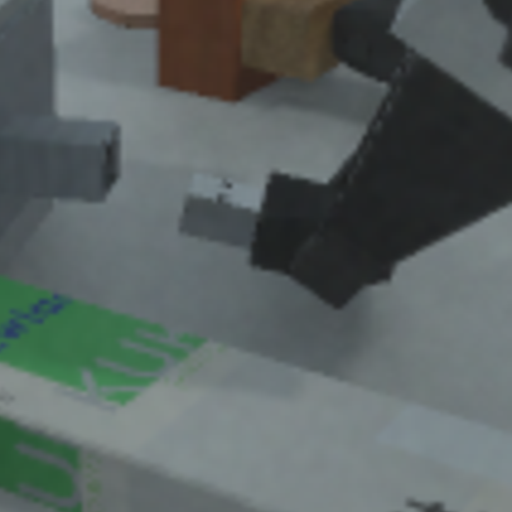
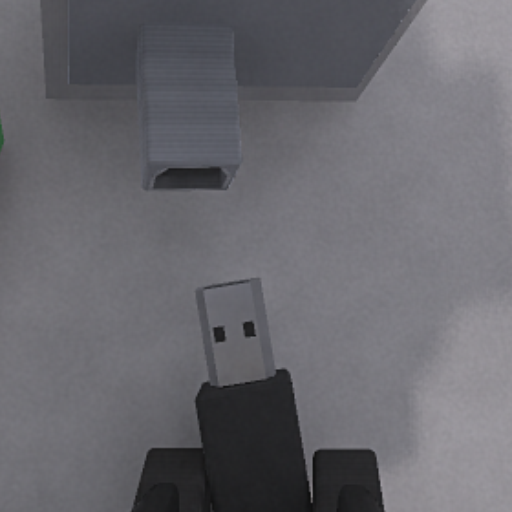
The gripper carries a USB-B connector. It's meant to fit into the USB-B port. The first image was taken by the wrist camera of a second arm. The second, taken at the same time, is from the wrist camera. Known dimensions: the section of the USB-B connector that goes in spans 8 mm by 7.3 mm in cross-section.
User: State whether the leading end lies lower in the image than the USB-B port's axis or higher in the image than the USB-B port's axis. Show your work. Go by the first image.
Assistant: Leading end at (185, 200), USB-B port at (111, 162)
Gap along the axis ≈ 10.9 mm
Pushed straight in, it lands at (120, 194)
Its miss has a component of 30.6 px down in the image
Scale that way ≈ 6.26 px/mm
Offset = 30.6 / 6.26 = 4.9 mm
Final answer: Lower
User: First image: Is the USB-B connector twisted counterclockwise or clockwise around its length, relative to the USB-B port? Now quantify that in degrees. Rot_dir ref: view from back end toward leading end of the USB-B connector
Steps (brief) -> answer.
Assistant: Across its leading end, its midline runs from (181, 217) to (189, 182)
Matched to the USB-B port, that would run from (181, 220) to (190, 180)
So it's rolled about 12° counterclockwise
Final answer: Counterclockwise, 12 deg
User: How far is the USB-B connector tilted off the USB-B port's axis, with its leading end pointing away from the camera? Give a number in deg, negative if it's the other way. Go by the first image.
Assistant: -12
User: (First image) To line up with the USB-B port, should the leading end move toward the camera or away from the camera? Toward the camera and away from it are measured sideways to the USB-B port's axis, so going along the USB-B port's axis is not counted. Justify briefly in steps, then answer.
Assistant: The first image: leading end at (185, 200), USB-B port at (111, 162)
The second image: leading end at (227, 282), USB-B port at (190, 178)
Let g be the gap along the axis, d the offset away from the first image's camera, and s the offset downward in the first image
s ≈ 4.9 mm
In the first image it looks 12.4 mm out along the axis: 0.97 g + 0.26 d = 12.4
In the second image it looks 3.7 mm across the axis (right is positive): 0.85 d - 0.53 s = 3.7
Solving: g = 10.8 mm, d = 7.4 mm
Final answer: Toward
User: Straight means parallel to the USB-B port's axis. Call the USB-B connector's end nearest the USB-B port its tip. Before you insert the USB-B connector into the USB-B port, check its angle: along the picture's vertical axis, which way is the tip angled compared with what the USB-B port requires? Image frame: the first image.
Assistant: Up
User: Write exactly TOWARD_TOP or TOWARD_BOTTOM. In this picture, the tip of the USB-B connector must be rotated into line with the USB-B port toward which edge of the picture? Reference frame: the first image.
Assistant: TOWARD_BOTTOM
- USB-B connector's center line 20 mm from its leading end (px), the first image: (307, 229)
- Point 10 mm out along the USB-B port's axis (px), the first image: (173, 168)
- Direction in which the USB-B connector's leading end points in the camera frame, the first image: [-0.97, -0.23, 0.05]
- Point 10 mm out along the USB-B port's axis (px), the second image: (195, 262)
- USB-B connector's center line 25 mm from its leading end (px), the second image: (261, 487)
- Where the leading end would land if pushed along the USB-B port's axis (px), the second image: (221, 197)
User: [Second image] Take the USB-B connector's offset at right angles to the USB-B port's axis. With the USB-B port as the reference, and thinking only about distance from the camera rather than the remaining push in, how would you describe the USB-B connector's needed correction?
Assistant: Closer to the camera
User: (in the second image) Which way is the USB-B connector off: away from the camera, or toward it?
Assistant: away
